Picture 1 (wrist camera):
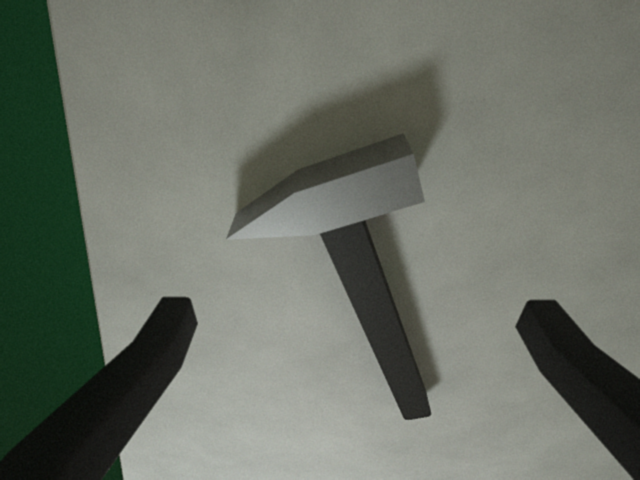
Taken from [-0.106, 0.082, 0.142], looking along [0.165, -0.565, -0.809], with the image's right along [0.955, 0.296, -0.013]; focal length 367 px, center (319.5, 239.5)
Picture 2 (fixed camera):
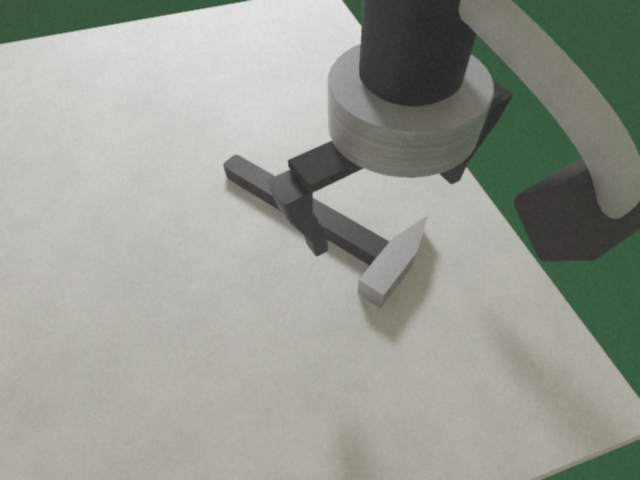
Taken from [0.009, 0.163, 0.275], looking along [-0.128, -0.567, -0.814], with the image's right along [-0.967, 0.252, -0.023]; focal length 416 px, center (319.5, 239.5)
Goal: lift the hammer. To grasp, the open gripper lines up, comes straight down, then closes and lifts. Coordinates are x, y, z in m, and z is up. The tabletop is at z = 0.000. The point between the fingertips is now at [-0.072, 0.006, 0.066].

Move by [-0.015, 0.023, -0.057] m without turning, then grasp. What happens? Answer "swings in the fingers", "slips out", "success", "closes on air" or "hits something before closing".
slips out
